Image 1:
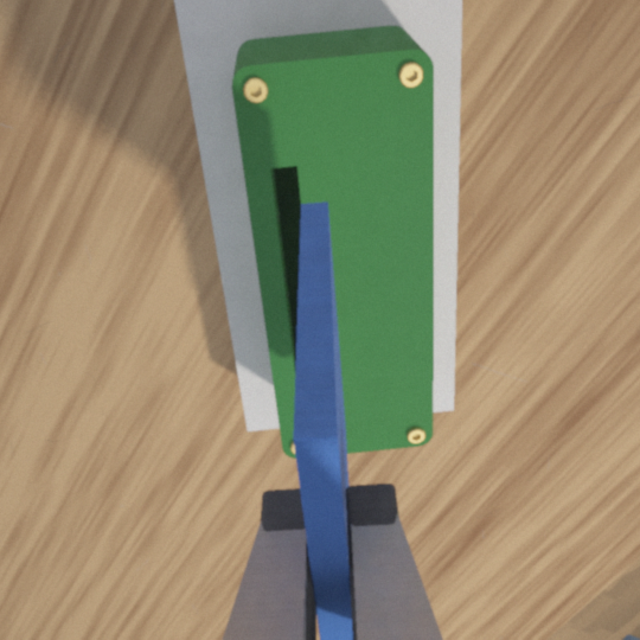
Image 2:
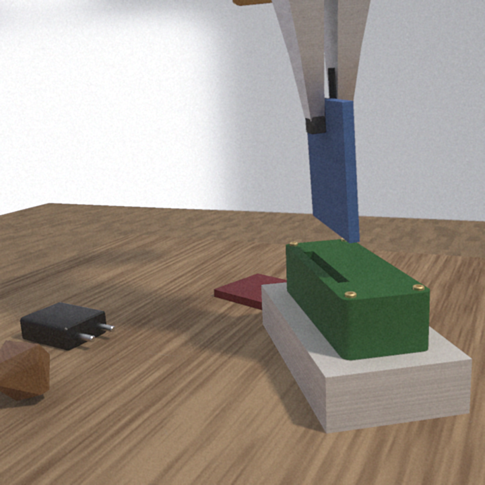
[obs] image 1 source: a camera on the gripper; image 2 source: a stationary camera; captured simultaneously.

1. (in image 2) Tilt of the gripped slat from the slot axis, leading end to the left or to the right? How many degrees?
Right, 3 degrees
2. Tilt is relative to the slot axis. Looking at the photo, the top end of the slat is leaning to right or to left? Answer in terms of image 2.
left
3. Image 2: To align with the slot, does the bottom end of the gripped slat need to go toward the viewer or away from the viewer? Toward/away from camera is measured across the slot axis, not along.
Toward
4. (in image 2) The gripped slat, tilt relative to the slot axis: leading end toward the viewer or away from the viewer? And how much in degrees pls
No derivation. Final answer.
Away, 3 degrees
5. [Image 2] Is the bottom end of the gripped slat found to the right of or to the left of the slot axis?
Right
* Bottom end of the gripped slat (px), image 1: (325, 327)
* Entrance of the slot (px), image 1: (297, 286)
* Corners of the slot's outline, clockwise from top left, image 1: (270, 168), (297, 165), (319, 384), (296, 387)
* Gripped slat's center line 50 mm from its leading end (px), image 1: (329, 483)
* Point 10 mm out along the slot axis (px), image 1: (298, 305)
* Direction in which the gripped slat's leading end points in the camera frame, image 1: [0.00, -0.54, 0.84]
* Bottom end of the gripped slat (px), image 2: (334, 227)
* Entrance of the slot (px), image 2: (324, 265)
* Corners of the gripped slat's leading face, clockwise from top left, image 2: (312, 215), (321, 214), (359, 241), (349, 243)
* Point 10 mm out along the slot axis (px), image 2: (324, 249)
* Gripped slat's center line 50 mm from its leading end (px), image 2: (329, 141)
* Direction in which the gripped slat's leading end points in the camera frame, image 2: [0.10, 0.95, 0.28]
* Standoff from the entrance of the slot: 22 mm
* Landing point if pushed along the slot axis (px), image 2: (334, 264)
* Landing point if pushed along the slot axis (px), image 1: (319, 283)
